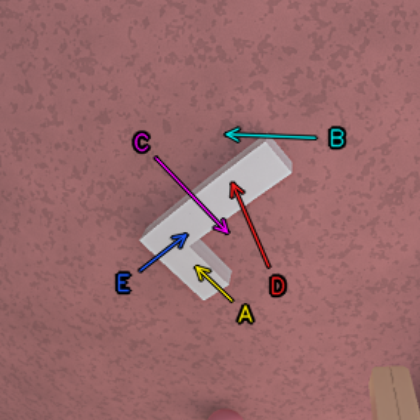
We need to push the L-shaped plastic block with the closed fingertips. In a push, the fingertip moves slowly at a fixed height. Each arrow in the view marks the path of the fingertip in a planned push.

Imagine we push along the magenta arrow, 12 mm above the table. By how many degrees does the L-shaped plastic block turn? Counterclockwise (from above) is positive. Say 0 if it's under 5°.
-27
